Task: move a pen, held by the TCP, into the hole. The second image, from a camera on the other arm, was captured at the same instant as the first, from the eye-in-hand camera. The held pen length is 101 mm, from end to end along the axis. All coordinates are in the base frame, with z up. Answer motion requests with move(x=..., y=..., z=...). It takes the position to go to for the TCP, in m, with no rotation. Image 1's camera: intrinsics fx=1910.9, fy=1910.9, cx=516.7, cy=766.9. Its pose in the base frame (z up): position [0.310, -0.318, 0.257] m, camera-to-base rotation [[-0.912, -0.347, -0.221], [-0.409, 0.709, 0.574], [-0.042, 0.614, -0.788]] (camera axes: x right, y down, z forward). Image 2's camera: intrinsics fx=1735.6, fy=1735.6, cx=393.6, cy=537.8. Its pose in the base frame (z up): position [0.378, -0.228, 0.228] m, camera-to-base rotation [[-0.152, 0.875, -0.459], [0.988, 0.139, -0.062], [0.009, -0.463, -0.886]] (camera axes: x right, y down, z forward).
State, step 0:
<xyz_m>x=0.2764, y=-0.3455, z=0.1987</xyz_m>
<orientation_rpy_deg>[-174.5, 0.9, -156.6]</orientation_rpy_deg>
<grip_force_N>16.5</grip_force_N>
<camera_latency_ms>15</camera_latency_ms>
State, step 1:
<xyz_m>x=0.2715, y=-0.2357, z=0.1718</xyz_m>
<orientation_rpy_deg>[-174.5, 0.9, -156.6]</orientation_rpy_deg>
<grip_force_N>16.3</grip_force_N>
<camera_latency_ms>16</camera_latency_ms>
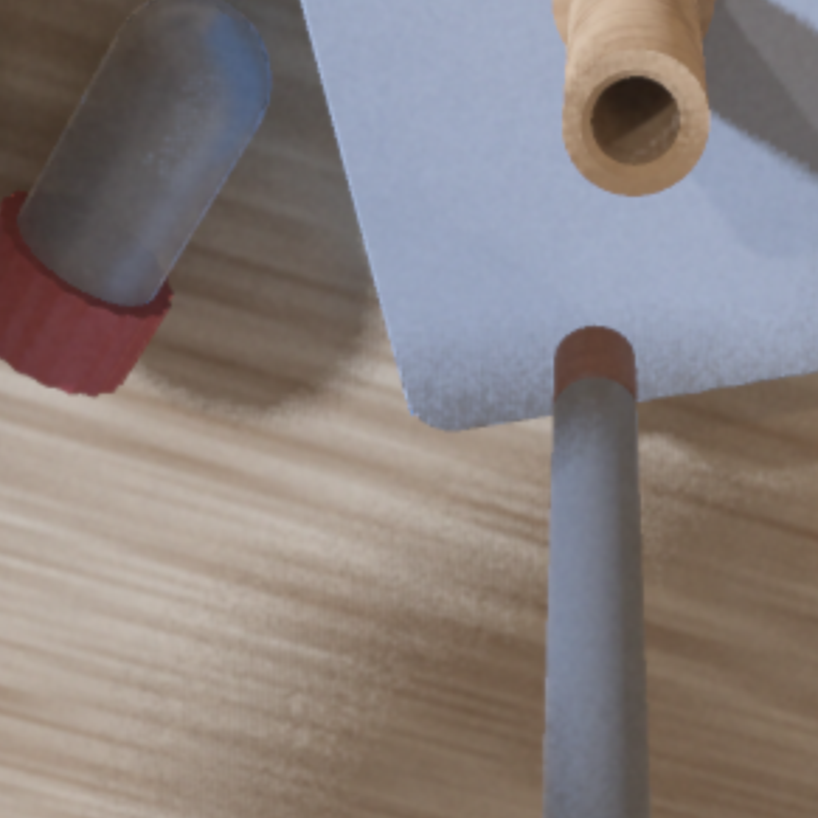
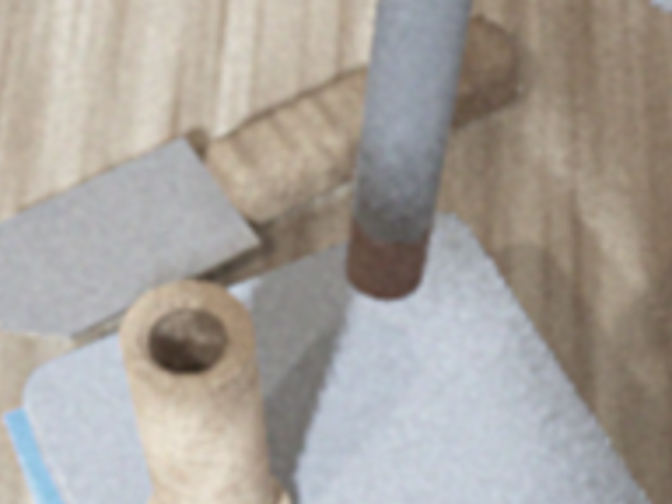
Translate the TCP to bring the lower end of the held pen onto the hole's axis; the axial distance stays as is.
move(x=0.2767, y=-0.2552, z=0.1718)
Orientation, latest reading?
[-174.5, 0.9, -156.6]
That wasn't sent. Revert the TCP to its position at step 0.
move(x=0.2764, y=-0.3455, z=0.1987)
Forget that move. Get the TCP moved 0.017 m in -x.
move(x=0.2545, y=-0.2357, z=0.1718)
